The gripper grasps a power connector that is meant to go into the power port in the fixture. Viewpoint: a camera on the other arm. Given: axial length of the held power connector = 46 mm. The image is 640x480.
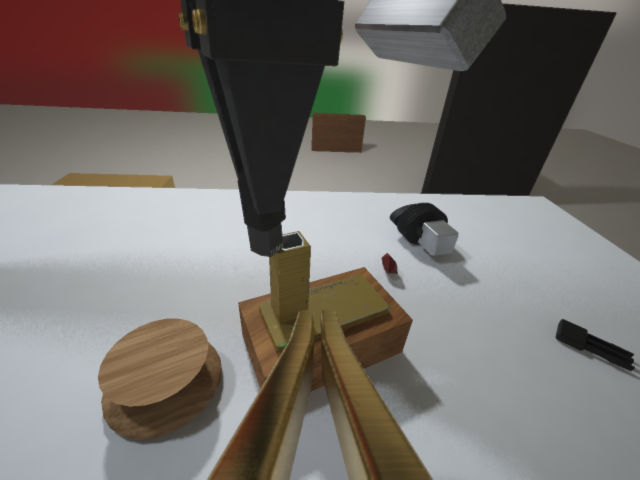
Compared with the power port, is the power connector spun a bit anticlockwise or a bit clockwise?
anticlockwise
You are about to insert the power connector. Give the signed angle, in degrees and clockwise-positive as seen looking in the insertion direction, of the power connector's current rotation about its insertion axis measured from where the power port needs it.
-30°
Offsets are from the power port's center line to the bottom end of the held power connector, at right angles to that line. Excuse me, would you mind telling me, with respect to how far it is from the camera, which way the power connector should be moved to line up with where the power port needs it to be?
Farther from the camera
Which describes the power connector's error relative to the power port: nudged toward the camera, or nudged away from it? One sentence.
It's nudged toward the camera.
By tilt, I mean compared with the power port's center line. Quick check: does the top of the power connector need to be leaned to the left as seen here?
No.
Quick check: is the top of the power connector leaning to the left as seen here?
Yes.
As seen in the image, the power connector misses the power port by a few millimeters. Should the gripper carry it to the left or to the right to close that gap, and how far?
To the right, 11.3 mm
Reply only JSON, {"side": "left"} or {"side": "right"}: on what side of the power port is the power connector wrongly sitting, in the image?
{"side": "left"}
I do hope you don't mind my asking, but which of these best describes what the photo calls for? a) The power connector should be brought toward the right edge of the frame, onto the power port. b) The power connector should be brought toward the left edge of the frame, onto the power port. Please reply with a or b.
a
